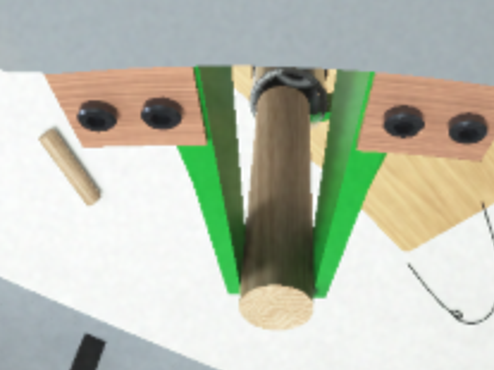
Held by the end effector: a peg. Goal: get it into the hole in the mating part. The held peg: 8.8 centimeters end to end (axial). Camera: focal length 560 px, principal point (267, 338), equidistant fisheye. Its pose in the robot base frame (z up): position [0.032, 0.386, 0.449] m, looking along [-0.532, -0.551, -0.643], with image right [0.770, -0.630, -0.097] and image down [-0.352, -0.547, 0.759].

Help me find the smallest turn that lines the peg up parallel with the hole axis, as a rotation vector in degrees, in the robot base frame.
[-7, 5, 0]
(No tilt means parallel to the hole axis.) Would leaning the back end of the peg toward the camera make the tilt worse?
No
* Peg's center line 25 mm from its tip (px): (281, 150)
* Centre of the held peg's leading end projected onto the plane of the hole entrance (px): (283, 104)
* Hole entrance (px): (288, 103)
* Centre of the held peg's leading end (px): (283, 108)
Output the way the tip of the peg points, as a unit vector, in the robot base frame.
[0.03, 0.13, -0.99]
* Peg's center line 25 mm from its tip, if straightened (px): (281, 140)
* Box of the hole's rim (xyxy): [257, 75, 319, 130]
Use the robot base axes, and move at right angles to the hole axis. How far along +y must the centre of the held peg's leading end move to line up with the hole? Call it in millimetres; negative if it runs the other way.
-0.8
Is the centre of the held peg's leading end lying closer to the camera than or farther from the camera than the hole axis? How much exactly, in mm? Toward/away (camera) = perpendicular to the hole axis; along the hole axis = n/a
0.4 mm farther
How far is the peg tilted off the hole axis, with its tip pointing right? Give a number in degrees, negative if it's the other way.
-1
